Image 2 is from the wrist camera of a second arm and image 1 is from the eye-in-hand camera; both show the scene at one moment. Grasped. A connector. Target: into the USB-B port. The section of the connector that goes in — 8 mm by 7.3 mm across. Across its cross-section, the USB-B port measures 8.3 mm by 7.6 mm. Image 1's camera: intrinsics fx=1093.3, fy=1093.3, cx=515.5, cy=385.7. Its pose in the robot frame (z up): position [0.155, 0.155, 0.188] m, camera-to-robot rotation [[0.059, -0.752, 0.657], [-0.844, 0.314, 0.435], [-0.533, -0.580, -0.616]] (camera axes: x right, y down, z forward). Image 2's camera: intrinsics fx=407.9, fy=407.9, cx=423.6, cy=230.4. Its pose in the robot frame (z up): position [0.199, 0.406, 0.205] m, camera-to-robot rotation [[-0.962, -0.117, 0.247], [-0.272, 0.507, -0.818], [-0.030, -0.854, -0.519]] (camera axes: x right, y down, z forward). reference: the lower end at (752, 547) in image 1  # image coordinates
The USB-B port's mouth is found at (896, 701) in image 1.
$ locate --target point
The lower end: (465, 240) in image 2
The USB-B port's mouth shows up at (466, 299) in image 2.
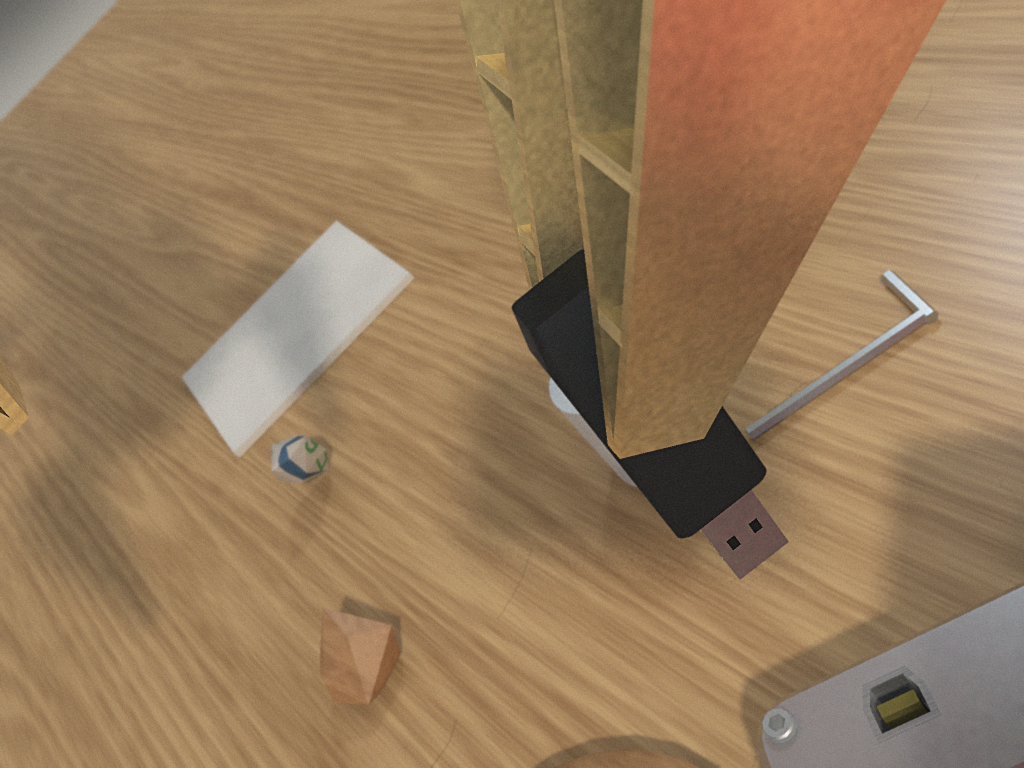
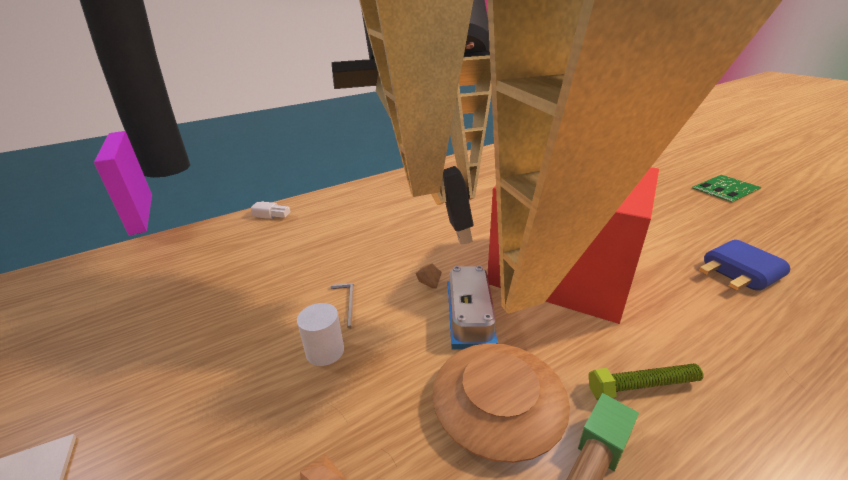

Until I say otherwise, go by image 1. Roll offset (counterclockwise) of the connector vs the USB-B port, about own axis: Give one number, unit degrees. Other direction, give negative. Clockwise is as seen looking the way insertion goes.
14.7

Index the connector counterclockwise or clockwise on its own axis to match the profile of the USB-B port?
clockwise

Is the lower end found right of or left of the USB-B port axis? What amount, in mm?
left, 3 mm

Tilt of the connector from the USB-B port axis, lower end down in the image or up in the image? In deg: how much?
down, 11.1°

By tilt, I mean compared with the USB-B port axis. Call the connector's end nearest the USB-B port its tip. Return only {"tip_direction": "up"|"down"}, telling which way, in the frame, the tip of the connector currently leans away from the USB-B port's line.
{"tip_direction": "down"}
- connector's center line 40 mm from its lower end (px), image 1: (591, 331)
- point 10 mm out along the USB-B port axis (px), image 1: (875, 675)
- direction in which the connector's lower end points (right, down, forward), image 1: [0.56, 0.69, 0.45]
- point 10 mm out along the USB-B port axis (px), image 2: (466, 287)
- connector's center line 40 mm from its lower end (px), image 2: (452, 182)
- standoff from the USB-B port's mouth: 49 mm
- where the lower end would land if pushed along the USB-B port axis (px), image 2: (463, 302)
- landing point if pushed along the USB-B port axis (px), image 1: (875, 698)

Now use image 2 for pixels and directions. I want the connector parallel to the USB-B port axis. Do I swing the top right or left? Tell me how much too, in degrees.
right, 11.3°
